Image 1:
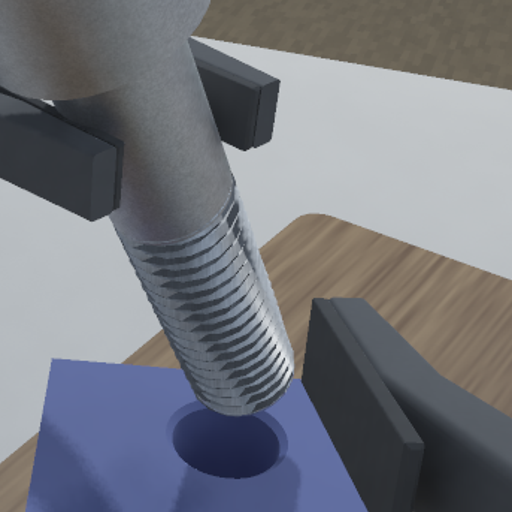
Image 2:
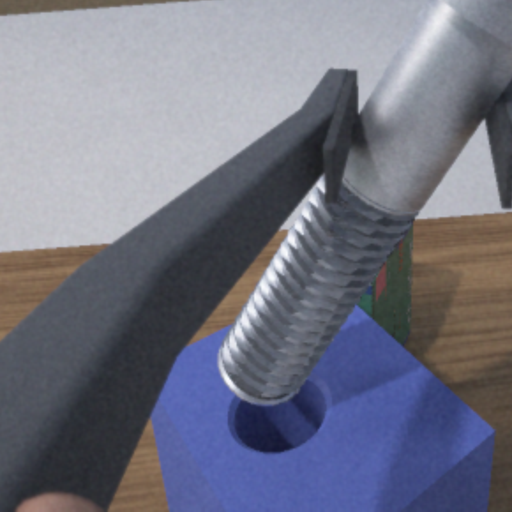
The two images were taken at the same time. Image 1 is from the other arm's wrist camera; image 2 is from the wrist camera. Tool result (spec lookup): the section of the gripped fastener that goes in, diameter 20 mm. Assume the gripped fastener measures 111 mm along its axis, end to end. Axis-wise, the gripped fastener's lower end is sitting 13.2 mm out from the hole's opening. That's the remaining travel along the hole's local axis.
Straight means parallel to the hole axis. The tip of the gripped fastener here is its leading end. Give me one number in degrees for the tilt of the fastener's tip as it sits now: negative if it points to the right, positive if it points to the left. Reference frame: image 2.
+27°
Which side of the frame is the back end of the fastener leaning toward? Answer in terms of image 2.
Right
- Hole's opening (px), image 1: (226, 436)
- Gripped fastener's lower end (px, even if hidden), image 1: (242, 372)
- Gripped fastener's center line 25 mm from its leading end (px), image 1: (212, 299)
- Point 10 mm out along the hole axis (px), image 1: (232, 396)
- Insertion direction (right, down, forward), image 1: [0.00, 0.81, 0.59]
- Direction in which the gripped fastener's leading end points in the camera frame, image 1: [0.36, 0.52, 0.77]
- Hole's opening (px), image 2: (280, 407)
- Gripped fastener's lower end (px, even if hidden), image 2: (259, 366)
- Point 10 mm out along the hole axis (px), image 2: (277, 374)
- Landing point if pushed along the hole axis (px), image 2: (263, 411)
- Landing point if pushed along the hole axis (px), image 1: (234, 426)
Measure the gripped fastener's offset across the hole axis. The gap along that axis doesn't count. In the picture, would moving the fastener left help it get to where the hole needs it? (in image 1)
Yes
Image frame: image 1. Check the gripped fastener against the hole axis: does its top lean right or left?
Left
